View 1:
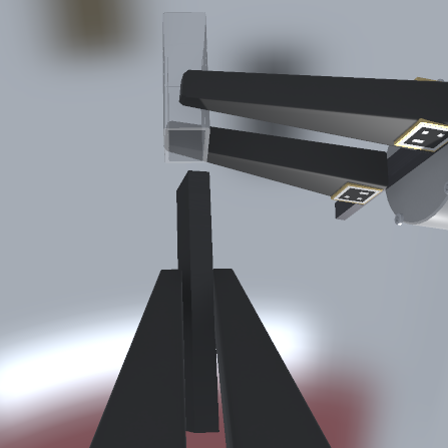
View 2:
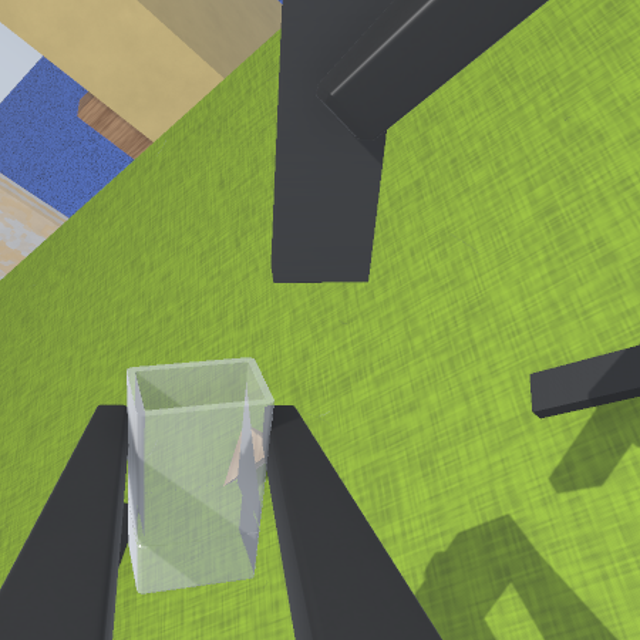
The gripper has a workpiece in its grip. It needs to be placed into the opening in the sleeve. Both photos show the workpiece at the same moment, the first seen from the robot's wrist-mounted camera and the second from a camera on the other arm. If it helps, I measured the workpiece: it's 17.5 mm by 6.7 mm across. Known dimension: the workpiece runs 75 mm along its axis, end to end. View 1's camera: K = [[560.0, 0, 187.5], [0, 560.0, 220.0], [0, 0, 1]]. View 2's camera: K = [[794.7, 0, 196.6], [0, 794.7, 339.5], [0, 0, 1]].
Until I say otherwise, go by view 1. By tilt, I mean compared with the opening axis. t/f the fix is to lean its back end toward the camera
true
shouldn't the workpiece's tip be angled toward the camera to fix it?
no
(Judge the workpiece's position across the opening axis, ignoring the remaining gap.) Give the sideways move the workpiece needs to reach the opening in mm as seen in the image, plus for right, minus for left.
-2 mm
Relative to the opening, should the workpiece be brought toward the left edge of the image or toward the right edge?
It should be brought toward the left edge.
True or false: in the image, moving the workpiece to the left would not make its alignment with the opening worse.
True
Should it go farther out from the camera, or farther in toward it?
Farther out from the camera, 22 mm.
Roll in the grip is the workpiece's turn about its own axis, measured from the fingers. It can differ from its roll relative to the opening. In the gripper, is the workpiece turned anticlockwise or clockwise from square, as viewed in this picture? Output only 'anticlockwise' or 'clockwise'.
clockwise
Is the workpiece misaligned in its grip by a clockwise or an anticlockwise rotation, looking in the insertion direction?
Clockwise
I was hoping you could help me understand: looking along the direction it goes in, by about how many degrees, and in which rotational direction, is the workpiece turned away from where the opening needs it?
12° clockwise
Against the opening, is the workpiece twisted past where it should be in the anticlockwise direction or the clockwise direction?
clockwise
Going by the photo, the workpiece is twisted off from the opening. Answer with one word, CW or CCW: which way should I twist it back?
CCW
